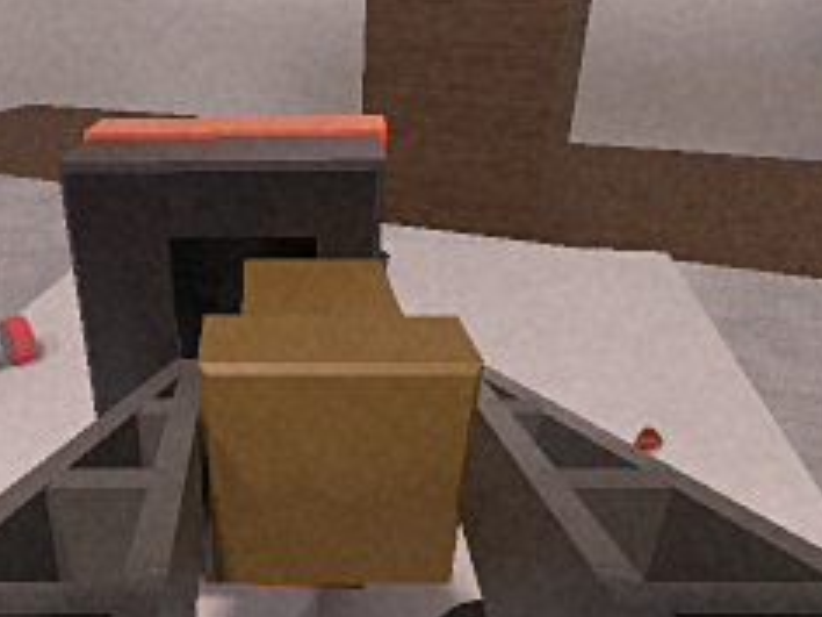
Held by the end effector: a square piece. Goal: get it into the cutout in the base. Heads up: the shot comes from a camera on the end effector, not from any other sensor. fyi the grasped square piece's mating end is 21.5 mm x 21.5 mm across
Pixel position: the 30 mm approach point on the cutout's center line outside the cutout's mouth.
(222, 394)

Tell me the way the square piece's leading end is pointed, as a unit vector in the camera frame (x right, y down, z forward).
[0.00, -0.49, 0.87]

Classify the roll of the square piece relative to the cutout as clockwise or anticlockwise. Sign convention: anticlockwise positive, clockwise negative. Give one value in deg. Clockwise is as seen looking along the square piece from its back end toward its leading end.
-2

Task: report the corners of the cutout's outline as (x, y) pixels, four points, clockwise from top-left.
(169, 239), (316, 239), (315, 373), (181, 371)

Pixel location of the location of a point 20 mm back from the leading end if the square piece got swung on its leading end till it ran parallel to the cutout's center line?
(305, 378)

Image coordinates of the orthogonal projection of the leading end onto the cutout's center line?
(244, 312)

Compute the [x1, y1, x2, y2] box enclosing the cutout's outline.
[169, 239, 316, 373]

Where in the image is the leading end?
(310, 323)

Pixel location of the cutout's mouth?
(245, 309)

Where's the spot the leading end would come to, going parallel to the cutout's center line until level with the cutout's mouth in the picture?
(310, 319)

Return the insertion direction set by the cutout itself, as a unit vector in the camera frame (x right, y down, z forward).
[0.09, -0.51, 0.85]

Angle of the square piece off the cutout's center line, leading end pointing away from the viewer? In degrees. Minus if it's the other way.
2

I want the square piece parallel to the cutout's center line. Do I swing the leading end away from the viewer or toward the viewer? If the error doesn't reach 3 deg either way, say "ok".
ok

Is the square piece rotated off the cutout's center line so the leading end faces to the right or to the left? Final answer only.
Left

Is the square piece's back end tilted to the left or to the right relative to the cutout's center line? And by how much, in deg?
Right, 5 deg
